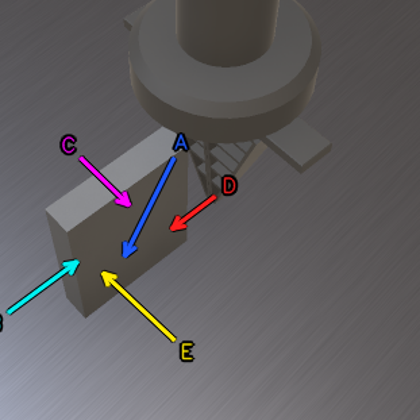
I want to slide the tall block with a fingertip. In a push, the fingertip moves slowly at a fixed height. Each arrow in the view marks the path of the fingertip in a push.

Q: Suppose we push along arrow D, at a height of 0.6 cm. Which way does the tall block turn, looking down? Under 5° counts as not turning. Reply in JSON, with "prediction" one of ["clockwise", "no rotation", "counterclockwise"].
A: {"prediction": "no rotation"}

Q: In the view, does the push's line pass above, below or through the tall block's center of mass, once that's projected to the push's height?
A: Through it

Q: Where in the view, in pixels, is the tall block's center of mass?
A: (123, 226)

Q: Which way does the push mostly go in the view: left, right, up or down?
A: left

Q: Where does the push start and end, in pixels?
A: From (214, 197) to (172, 228)
